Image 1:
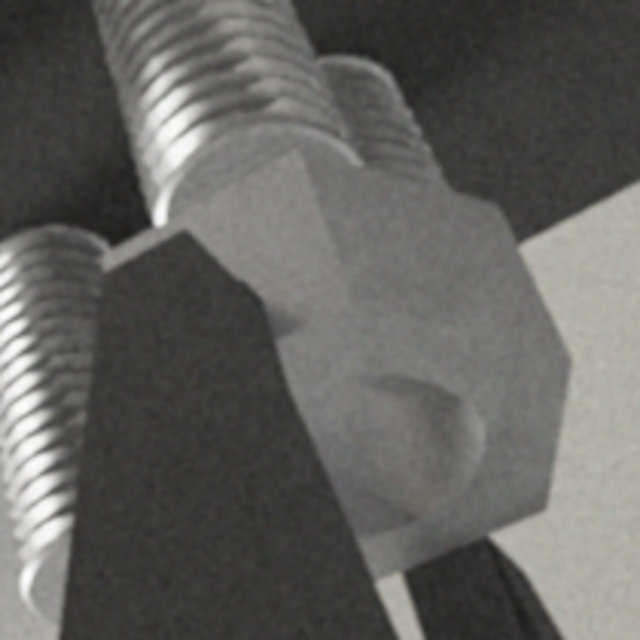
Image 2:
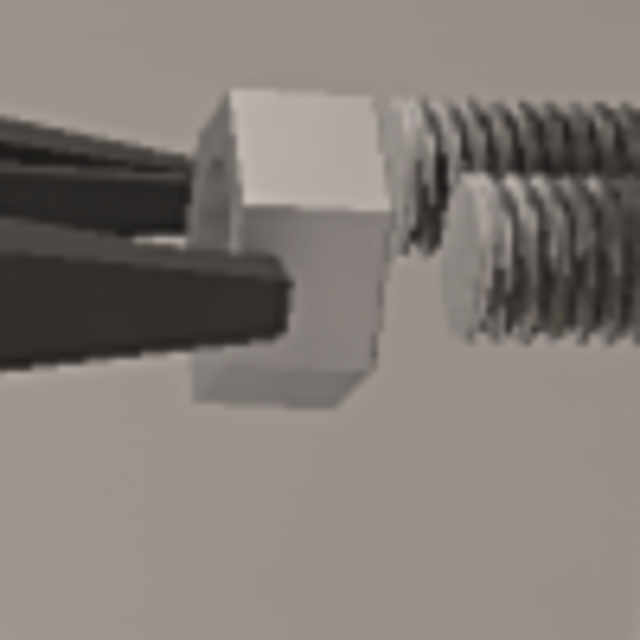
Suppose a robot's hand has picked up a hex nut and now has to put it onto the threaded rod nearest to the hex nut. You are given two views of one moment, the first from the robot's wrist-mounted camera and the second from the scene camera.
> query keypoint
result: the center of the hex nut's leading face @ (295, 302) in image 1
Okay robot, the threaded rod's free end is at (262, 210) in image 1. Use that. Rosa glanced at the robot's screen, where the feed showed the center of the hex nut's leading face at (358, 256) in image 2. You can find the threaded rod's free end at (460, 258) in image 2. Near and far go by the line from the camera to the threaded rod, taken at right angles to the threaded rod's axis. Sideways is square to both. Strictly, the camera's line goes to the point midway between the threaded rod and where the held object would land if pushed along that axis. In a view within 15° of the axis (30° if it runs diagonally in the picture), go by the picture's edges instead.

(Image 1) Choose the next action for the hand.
It's lined up and straight, so push it straight on.
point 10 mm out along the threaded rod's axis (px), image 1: (310, 342)
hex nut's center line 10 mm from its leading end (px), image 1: (345, 459)
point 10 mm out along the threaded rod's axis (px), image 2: (316, 255)
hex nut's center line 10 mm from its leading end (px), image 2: (214, 247)
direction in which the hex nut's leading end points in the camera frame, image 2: [1.00, 0.05, 0.08]
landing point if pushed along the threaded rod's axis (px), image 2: (460, 257)
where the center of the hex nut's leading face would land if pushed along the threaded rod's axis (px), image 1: (261, 210)
